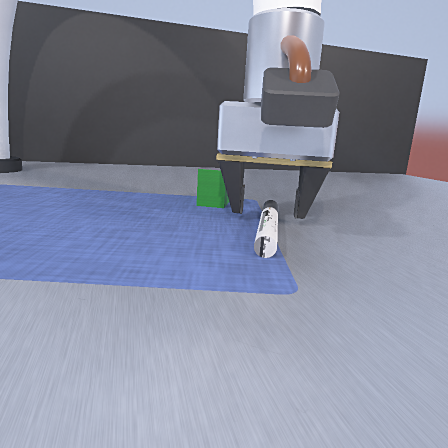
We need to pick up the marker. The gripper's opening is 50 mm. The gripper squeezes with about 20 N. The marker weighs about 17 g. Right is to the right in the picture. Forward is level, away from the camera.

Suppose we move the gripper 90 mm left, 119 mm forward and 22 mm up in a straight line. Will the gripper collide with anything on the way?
Yes.
